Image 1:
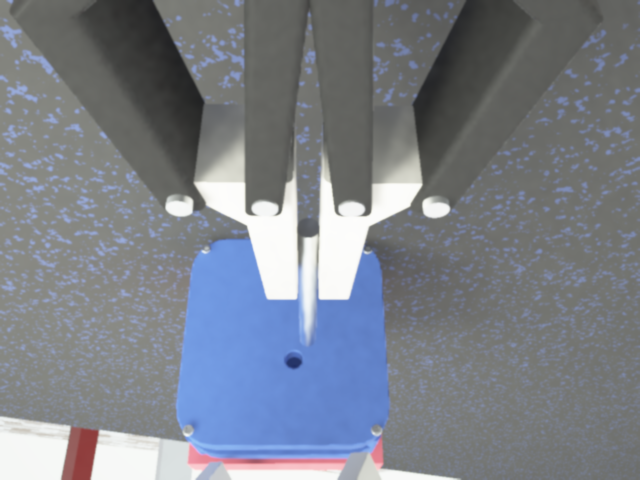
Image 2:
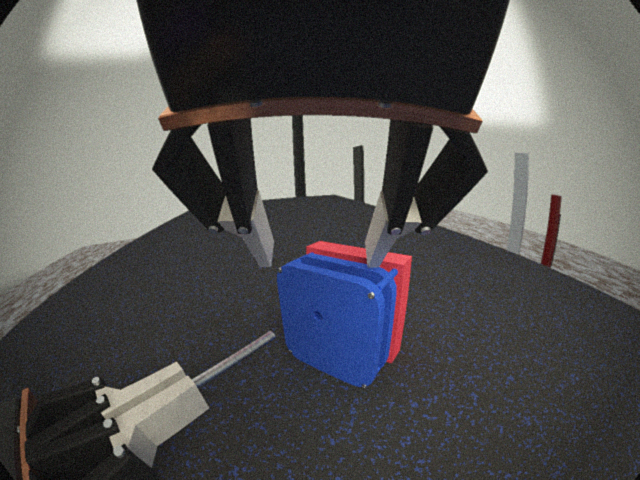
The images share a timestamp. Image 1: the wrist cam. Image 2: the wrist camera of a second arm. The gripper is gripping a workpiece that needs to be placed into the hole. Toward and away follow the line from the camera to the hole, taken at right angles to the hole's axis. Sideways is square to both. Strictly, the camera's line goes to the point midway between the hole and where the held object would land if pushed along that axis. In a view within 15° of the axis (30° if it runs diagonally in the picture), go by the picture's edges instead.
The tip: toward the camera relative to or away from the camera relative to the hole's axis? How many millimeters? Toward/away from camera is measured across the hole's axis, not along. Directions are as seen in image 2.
Away, 1 mm
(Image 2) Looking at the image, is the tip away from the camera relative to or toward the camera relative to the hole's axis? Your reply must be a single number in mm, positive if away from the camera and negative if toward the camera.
1
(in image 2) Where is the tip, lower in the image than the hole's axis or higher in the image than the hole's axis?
Higher
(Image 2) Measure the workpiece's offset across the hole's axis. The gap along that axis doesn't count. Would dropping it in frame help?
Yes
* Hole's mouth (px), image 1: (293, 359)
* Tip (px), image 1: (307, 338)
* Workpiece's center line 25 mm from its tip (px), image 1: (307, 309)
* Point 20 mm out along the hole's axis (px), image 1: (292, 342)
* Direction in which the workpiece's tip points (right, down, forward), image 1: [-0.02, 0.49, 0.87]
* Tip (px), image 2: (272, 334)
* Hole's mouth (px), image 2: (317, 316)
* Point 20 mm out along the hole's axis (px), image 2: (298, 331)
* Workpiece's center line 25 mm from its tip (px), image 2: (238, 357)
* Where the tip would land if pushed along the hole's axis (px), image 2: (311, 308)
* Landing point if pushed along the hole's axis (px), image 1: (307, 371)
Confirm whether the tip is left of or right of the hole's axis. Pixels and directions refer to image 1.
Right
